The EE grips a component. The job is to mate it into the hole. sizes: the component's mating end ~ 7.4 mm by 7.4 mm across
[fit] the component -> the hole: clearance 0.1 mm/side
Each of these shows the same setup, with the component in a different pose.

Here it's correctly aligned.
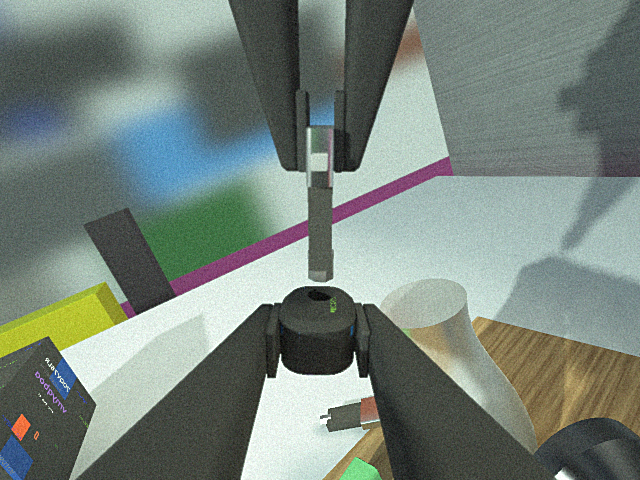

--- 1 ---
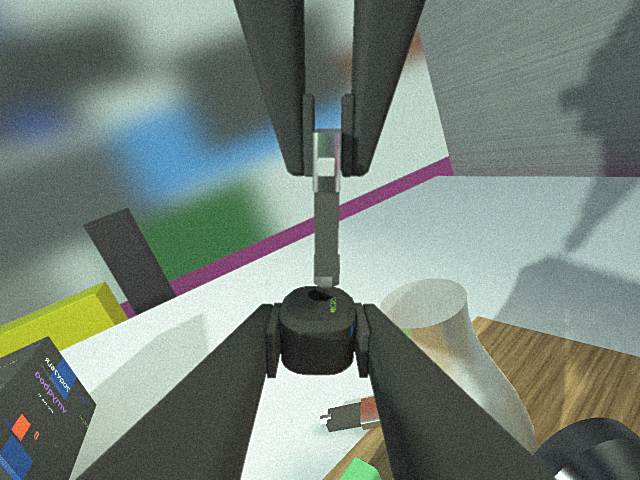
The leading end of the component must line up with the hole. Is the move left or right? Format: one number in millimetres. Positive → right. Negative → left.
-1.7
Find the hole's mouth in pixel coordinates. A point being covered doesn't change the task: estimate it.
(320, 294)

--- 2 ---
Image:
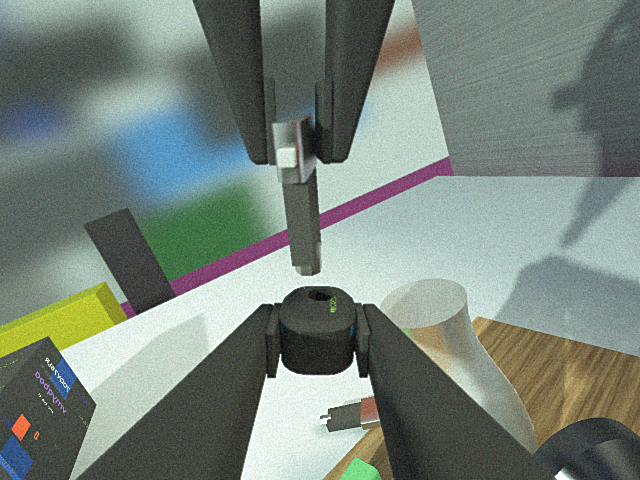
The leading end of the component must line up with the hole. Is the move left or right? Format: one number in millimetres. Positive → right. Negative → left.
3.4
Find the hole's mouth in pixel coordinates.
(320, 294)

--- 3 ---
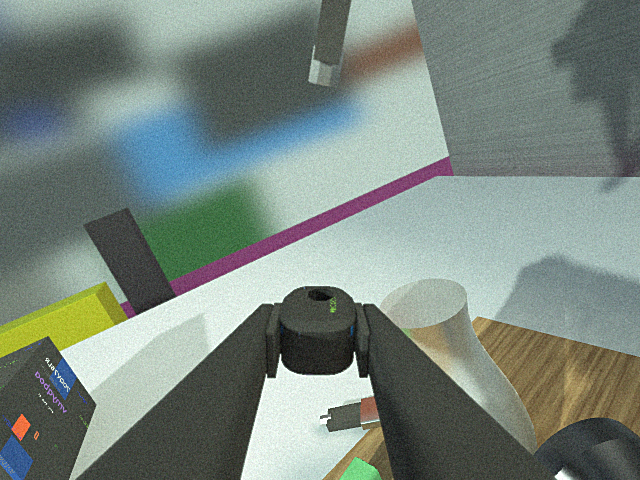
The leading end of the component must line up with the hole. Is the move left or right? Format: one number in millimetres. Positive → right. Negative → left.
-0.5
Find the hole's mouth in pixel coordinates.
(320, 294)

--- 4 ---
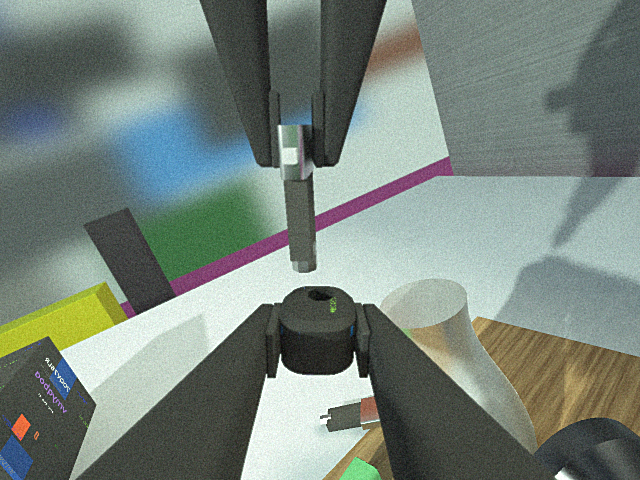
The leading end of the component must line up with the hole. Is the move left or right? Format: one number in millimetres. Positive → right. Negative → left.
4.7
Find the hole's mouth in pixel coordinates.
(320, 294)

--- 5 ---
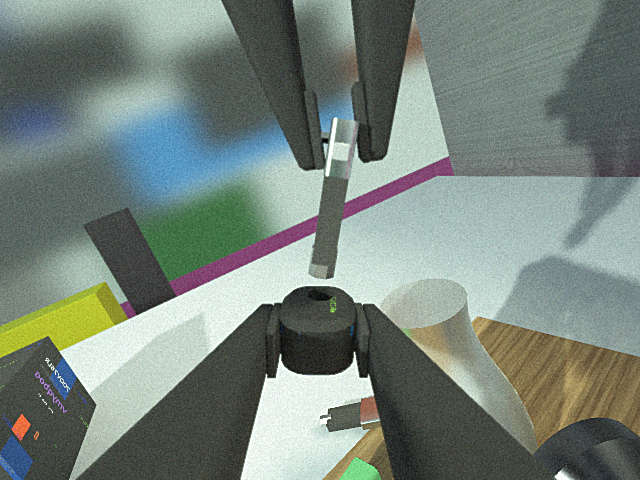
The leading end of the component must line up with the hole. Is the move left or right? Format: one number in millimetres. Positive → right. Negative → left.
0.0
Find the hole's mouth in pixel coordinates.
(320, 294)

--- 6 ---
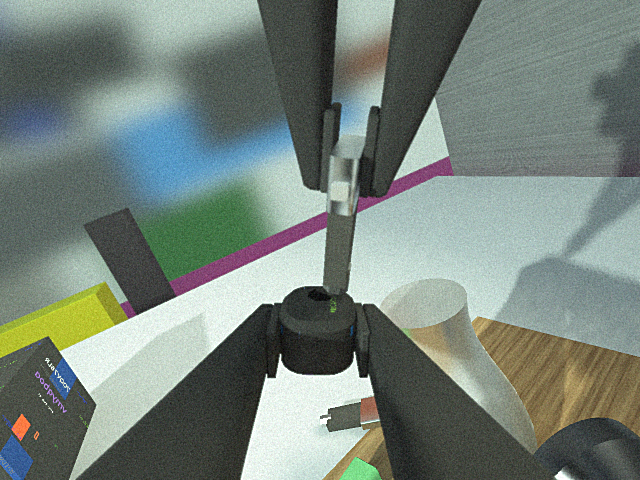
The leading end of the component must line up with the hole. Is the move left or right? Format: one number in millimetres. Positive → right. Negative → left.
-4.5
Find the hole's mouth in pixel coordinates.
(320, 294)

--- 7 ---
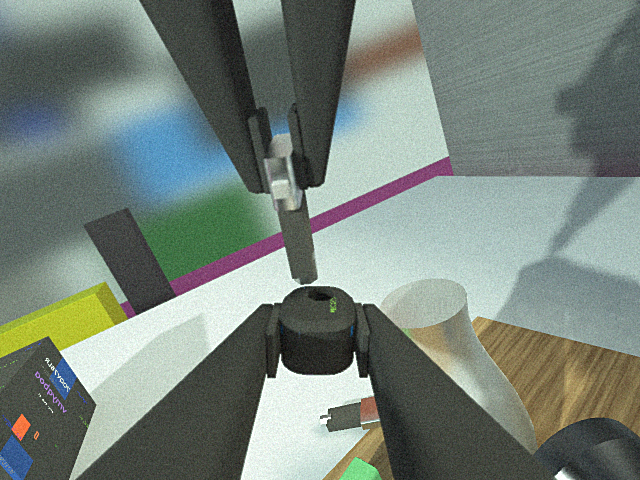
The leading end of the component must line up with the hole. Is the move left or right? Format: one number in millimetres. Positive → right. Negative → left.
4.4
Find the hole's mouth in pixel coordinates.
(320, 294)
